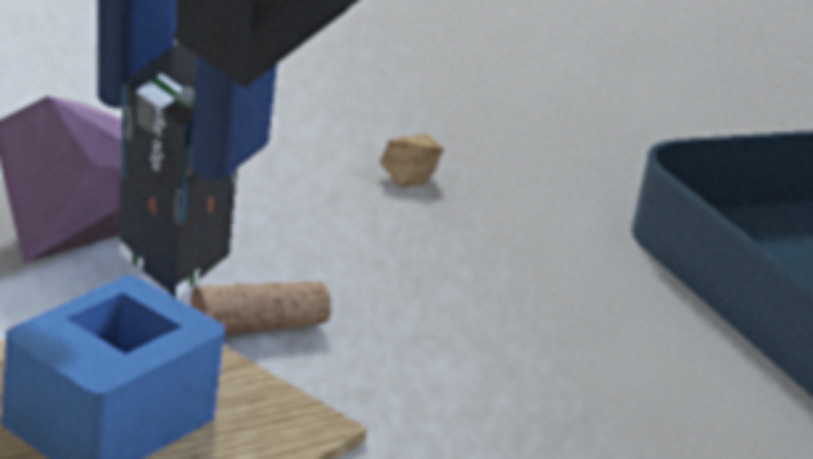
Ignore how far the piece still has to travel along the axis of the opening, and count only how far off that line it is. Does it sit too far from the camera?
No.
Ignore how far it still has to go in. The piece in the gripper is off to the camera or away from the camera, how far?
To the camera, 14.0 mm.
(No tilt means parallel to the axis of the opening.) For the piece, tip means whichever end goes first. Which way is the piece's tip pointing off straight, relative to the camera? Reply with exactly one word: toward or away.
away
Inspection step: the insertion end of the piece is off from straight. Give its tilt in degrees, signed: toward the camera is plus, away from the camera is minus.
-23°
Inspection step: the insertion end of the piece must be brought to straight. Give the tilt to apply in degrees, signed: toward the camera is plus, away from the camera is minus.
23°
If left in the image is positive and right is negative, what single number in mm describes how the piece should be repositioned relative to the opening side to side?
+12.5 mm
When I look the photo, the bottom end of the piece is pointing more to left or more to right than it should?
right
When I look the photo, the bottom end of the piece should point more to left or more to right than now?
left
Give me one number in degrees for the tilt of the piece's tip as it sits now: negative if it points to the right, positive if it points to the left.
-2°
